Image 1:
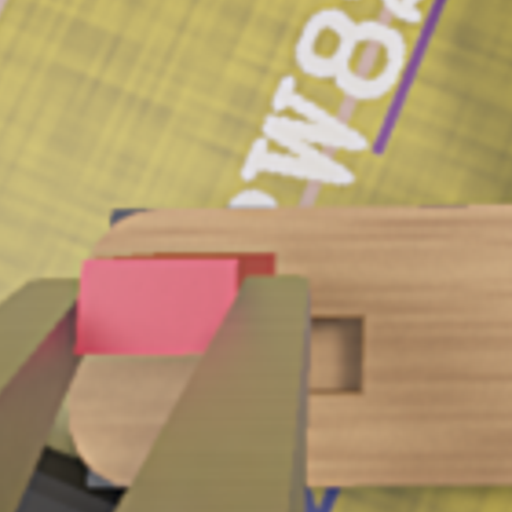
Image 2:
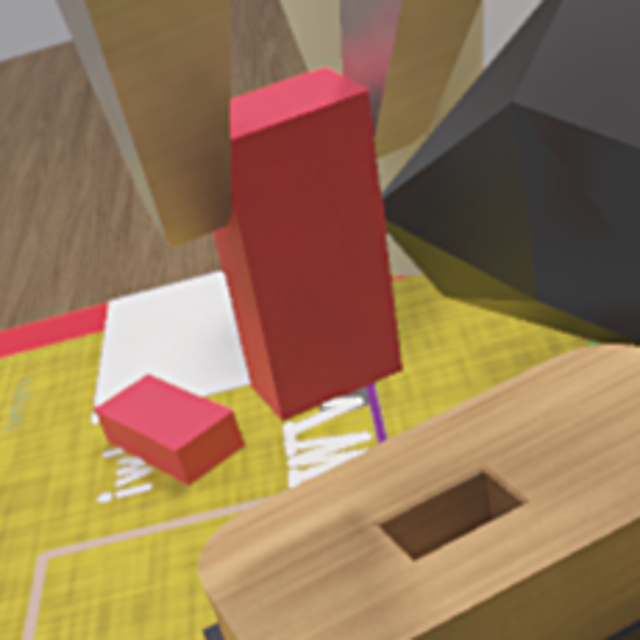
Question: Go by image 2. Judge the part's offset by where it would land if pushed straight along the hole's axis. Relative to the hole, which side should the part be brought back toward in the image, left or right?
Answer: Right

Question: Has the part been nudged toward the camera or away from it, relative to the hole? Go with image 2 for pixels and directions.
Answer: Away from it

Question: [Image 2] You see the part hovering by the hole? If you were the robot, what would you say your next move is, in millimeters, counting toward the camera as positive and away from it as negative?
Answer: +4 mm

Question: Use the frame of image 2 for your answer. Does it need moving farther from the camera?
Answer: No.

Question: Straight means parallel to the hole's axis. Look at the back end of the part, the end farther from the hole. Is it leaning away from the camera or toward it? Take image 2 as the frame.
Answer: Toward it

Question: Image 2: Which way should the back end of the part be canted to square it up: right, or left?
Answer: It should be canted left.

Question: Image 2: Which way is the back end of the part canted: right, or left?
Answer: It's canted right.

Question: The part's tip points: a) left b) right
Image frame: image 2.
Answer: a
